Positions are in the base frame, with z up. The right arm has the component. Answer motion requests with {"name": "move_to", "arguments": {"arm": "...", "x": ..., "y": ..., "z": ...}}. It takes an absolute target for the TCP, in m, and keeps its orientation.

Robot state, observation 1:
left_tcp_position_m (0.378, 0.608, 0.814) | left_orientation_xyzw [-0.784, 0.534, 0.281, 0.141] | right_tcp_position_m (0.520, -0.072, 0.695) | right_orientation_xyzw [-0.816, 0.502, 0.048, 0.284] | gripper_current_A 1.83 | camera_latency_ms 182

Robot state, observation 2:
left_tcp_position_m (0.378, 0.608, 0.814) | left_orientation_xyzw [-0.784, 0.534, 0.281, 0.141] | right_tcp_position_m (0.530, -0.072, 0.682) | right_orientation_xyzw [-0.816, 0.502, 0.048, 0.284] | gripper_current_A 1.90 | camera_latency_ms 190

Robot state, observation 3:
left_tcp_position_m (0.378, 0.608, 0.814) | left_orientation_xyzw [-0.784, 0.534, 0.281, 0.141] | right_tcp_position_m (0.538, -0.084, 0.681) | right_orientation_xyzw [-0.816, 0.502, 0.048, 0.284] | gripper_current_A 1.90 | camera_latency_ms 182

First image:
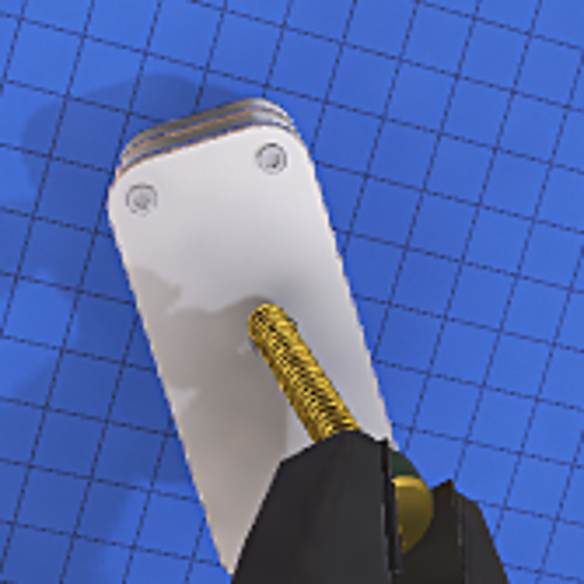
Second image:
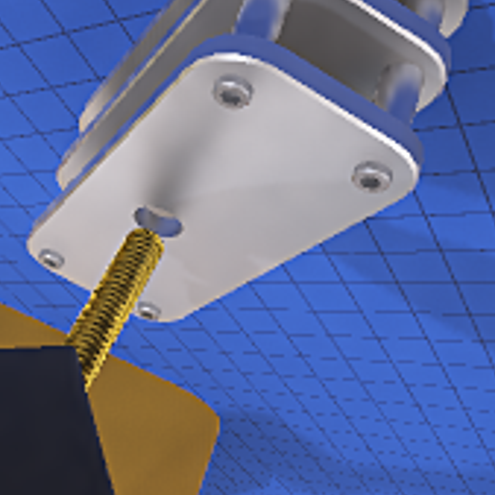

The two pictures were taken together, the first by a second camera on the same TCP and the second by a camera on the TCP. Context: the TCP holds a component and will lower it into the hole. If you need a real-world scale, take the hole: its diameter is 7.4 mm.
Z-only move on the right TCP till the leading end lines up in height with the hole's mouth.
{"name": "move_to", "arguments": {"arm": "right", "x": 0.538, "y": -0.084, "z": 0.679}}

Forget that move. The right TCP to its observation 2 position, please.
{"name": "move_to", "arguments": {"arm": "right", "x": 0.530, "y": -0.072, "z": 0.682}}
